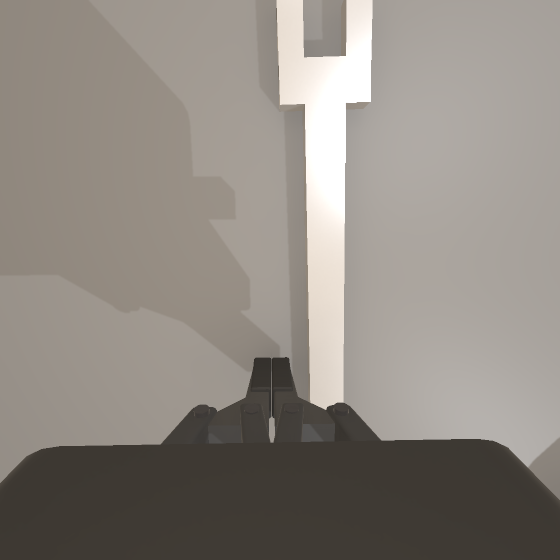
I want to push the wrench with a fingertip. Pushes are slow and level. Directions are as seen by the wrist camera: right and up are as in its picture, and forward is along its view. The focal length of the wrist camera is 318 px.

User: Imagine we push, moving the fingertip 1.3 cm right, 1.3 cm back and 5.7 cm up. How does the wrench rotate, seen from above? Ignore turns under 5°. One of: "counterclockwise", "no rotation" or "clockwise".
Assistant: no rotation
